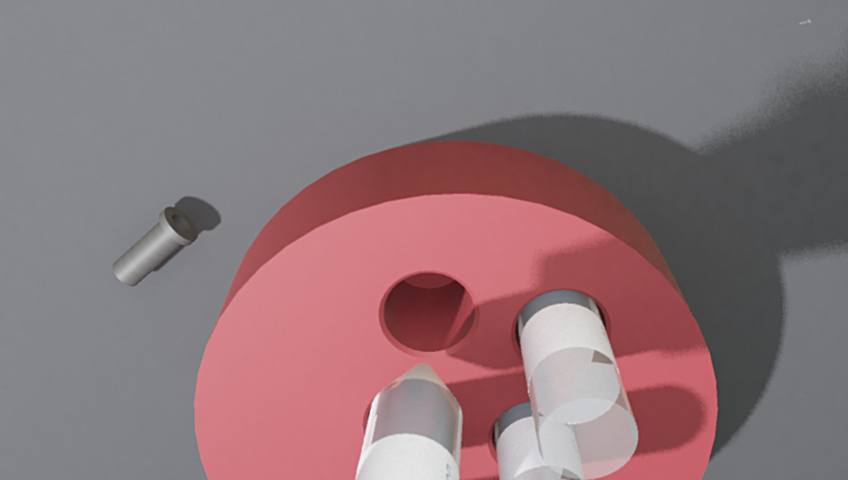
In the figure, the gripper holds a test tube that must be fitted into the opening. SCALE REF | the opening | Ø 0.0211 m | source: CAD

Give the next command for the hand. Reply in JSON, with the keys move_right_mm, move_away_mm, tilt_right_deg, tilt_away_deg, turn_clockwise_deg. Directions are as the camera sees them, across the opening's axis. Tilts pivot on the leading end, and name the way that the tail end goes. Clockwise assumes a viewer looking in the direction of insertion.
{"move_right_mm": 1.4, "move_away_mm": -9.9, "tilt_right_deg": 4, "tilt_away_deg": 1, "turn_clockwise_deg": 0}

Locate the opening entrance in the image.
(429, 315)

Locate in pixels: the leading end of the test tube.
(422, 372)

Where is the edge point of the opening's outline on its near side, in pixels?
(429, 274)

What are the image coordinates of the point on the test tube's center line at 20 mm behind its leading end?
(415, 425)

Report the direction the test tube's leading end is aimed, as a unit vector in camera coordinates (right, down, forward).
[0.07, -0.42, 0.90]

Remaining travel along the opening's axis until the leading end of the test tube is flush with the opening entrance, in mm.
8.4 mm

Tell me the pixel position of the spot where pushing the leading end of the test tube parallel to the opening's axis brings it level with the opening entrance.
(422, 352)

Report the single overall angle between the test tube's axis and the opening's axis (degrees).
4
